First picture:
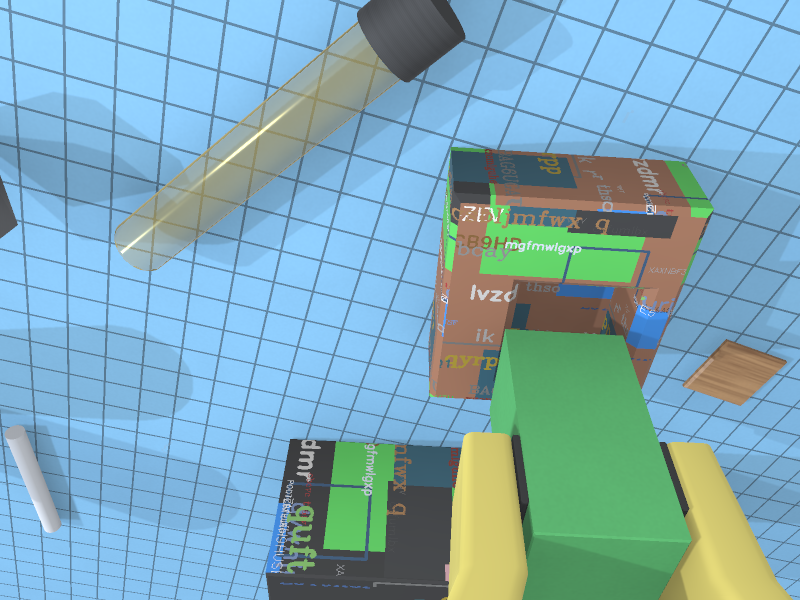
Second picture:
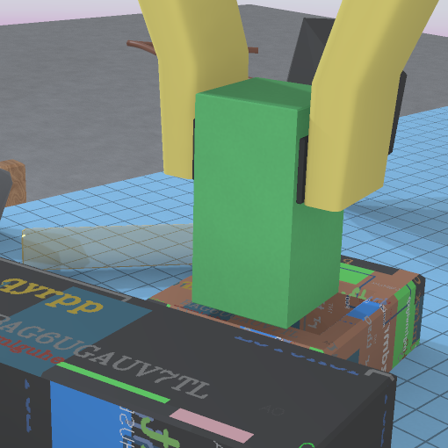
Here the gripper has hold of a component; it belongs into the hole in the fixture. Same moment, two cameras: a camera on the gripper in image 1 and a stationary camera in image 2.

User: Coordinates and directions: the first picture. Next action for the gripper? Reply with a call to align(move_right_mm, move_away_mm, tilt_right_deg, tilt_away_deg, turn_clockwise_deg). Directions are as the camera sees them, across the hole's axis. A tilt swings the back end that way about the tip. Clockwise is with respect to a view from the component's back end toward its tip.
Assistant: align(5.5, -7.4, 0, 0, 0)
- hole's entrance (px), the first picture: [571, 337]
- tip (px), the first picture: [552, 373]
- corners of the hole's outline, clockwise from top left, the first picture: [521, 287], [646, 295], [614, 382], [502, 376]
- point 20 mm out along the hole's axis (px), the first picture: [588, 406]
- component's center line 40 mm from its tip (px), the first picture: [585, 532]
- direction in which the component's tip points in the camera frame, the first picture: [0.03, -0.63, 0.78]
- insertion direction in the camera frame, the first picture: [0.02, -0.63, 0.78]
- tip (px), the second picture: [266, 298]
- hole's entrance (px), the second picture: [294, 297]
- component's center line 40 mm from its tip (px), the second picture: [273, 131]
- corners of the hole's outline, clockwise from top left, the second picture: [219, 301], [275, 268], [366, 292], [316, 329]
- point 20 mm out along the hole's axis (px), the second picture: [298, 218]
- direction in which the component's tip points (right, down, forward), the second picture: [-0.04, 0.95, 0.31]
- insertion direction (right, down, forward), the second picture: [-0.04, 0.95, 0.32]
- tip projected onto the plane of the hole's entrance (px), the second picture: [266, 306]
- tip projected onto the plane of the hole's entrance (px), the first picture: [551, 366]

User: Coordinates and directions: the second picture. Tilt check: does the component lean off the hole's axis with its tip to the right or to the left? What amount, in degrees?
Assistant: 0°
